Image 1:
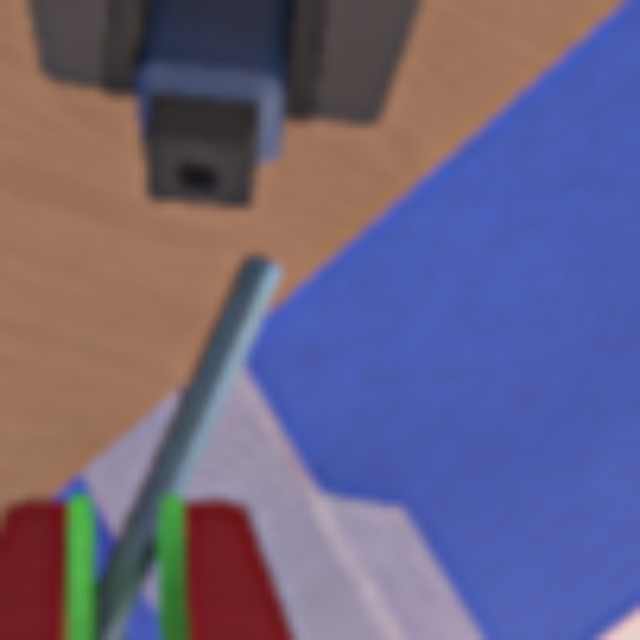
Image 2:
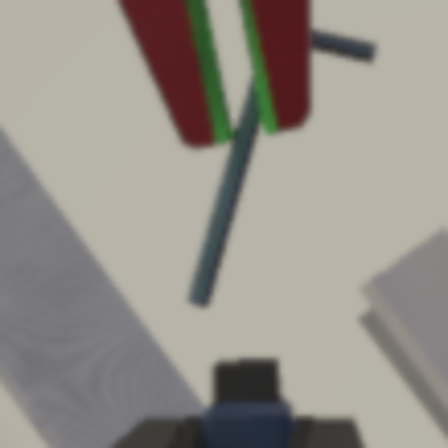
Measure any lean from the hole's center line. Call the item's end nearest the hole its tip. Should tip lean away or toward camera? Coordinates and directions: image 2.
away
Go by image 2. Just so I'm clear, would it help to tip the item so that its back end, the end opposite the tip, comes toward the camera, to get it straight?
Yes
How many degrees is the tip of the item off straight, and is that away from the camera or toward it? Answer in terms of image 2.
14°, toward the camera
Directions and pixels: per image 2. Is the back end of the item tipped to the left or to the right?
right
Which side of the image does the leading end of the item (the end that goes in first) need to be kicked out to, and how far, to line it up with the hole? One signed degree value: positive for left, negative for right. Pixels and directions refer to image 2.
-17°
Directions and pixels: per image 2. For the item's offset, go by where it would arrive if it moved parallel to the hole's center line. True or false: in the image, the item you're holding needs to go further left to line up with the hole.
False
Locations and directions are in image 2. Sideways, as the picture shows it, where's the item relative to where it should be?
Too far left
